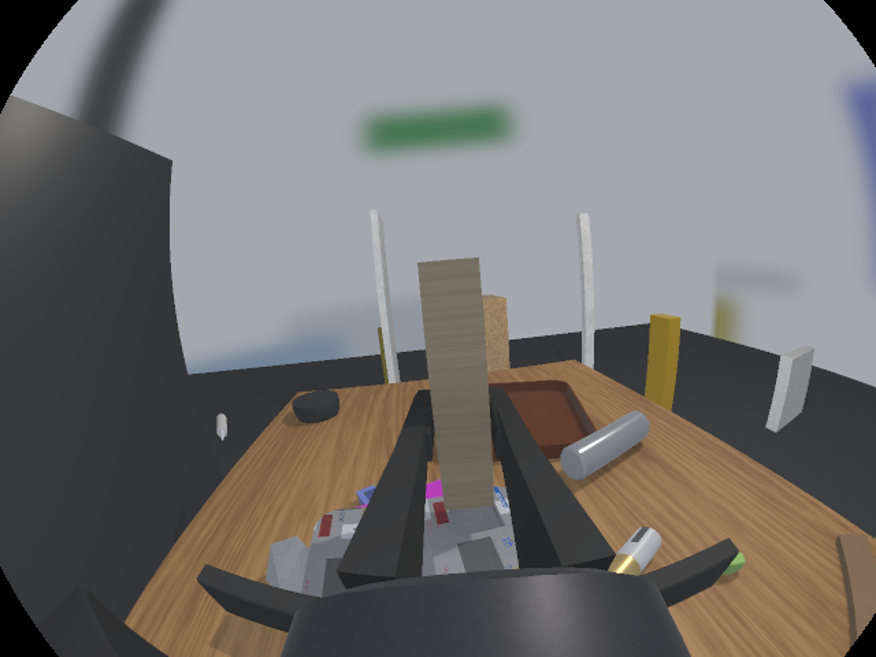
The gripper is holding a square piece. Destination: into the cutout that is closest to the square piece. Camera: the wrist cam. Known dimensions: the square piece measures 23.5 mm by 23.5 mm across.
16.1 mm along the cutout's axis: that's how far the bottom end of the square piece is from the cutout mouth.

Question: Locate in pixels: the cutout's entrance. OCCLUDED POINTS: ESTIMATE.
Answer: [475, 515]

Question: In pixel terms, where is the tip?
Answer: [468, 494]

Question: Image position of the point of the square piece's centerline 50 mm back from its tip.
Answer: [460, 404]

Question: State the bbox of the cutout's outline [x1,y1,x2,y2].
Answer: [447, 496, 506, 536]

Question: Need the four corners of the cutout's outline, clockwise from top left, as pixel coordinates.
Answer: [447, 505], [491, 496], [506, 525], [457, 536]

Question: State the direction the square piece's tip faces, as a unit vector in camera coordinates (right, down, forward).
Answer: [0.09, 0.98, 0.15]

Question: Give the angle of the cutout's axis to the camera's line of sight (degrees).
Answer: 45.9 degrees

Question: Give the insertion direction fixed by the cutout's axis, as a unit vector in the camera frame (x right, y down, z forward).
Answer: [0.08, 0.98, 0.20]

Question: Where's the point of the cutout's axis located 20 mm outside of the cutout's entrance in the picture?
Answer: [473, 487]

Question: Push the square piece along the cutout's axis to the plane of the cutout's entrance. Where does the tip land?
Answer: [470, 516]

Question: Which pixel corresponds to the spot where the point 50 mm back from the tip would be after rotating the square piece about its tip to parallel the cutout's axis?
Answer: [461, 406]

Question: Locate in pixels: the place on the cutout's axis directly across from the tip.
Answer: [474, 493]

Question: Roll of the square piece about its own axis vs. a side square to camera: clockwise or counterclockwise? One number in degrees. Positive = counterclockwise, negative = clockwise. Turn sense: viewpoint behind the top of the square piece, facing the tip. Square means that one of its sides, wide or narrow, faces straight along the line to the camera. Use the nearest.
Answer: 0.0

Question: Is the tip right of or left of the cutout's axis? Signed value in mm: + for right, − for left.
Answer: -3

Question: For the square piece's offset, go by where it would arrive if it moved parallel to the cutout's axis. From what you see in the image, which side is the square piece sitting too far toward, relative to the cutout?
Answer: The left

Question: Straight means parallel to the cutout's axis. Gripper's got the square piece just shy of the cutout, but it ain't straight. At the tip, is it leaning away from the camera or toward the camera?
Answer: Toward

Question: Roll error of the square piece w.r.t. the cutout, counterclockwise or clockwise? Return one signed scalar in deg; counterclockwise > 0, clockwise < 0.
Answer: -10.9

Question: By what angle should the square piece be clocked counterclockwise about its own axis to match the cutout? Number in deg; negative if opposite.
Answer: 10.9
